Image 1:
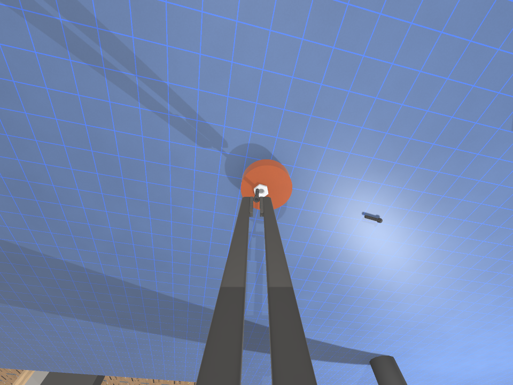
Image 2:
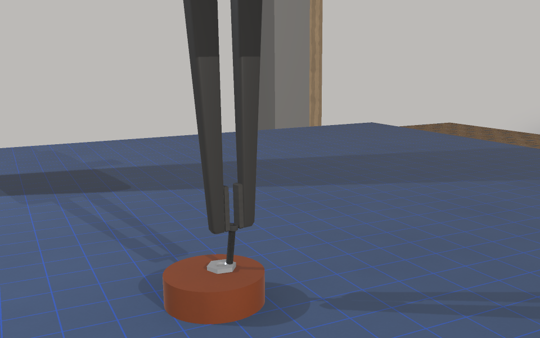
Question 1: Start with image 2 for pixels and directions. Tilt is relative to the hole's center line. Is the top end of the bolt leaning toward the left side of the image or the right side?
Right side

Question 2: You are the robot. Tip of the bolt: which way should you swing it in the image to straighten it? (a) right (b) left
a

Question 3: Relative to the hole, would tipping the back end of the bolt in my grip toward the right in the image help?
No

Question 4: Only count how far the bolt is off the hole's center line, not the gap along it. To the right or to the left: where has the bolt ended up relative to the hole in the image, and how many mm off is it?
To the right, 3.4 mm

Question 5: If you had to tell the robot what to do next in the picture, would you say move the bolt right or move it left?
I'd say move it left.

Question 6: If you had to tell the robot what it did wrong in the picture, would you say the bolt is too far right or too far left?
I'd say it's too far right.
